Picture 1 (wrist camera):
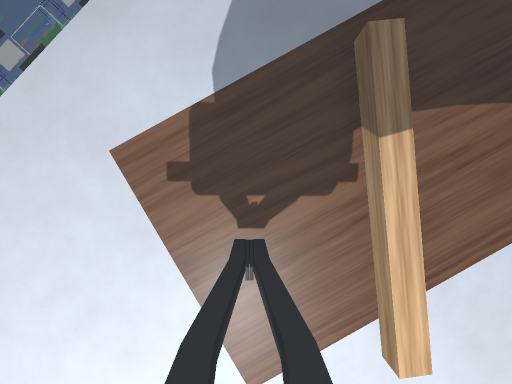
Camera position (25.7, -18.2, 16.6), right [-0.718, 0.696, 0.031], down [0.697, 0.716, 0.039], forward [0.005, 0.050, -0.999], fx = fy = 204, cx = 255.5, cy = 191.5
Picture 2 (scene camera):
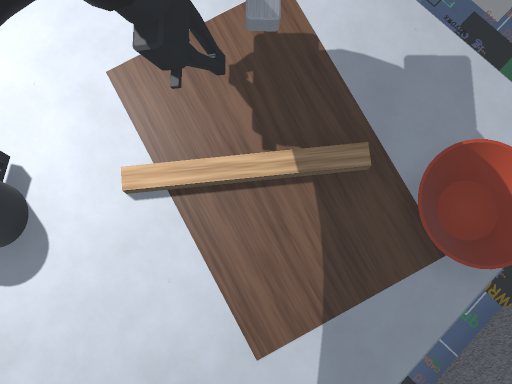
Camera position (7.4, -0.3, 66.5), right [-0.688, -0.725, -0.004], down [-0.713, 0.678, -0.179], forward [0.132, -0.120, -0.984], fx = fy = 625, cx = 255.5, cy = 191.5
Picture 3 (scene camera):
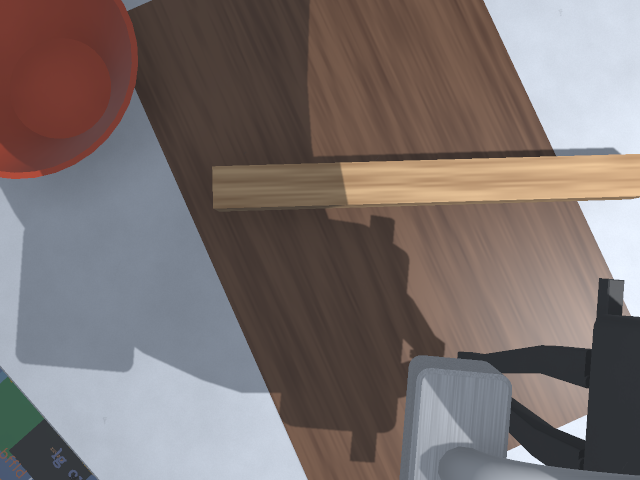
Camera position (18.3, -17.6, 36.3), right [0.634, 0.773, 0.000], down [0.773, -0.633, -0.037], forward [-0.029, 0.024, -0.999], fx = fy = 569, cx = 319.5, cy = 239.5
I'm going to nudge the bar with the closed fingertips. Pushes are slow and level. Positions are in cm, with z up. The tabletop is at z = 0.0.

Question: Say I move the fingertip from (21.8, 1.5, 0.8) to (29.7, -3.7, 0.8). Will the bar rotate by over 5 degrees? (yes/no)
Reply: yes
